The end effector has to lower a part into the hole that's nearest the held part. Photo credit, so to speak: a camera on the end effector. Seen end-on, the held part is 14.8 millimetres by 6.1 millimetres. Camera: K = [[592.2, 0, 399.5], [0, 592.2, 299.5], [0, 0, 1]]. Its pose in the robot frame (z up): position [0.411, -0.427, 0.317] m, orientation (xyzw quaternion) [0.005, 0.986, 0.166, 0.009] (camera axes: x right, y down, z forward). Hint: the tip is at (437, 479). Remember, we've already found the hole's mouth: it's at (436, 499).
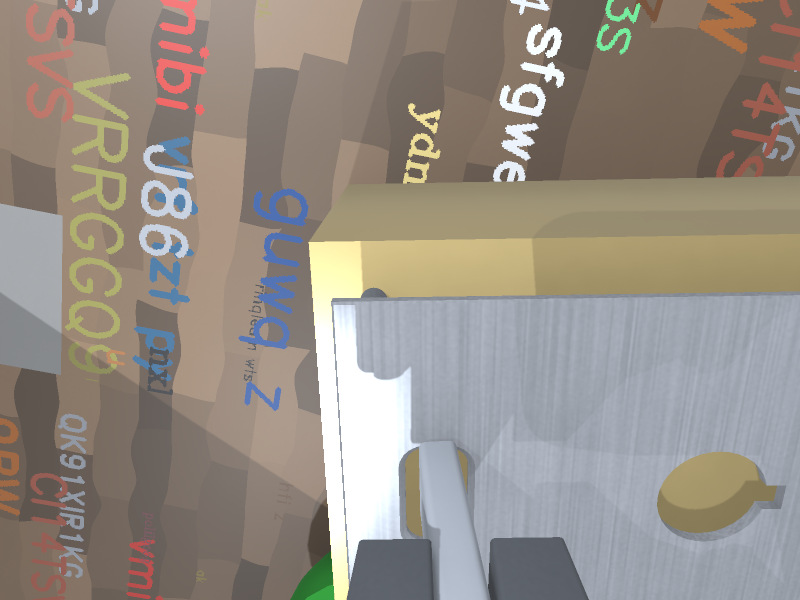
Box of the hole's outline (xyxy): [404, 451, 469, 545]
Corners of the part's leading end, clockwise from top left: (418, 441), (456, 439), (456, 514), (420, 516)
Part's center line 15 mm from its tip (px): (448, 545)
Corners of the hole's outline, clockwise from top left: (404, 451), (469, 451), (467, 545), (406, 545)
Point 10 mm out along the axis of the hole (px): (439, 541)
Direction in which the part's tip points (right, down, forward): [-0.04, -0.34, 0.94]
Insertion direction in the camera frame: [0.02, -0.33, 0.94]
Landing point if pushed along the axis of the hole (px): (437, 471)

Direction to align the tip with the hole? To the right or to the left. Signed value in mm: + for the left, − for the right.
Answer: 0.4

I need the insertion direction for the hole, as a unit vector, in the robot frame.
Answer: [0.00, 0.00, -1.00]

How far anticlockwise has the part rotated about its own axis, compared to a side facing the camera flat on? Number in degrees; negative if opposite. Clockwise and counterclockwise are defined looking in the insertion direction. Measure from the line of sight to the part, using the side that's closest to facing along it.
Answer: -7

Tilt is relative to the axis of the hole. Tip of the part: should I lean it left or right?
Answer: Right.

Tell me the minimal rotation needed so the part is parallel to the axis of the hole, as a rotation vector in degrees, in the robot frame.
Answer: [1, 3, 0]

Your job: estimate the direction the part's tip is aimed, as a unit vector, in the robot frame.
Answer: [0.05, -0.01, -1.00]

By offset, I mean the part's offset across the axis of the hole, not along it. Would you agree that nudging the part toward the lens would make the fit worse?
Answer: Yes

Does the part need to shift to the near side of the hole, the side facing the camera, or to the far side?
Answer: far

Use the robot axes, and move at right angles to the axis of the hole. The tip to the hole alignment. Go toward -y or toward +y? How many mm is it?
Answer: +y, 5.7 mm

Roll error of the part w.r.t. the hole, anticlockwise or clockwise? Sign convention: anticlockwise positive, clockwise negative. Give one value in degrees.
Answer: 1

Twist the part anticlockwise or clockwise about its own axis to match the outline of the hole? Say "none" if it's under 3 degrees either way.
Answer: none

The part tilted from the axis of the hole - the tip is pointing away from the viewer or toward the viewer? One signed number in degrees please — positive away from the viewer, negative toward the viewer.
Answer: -1
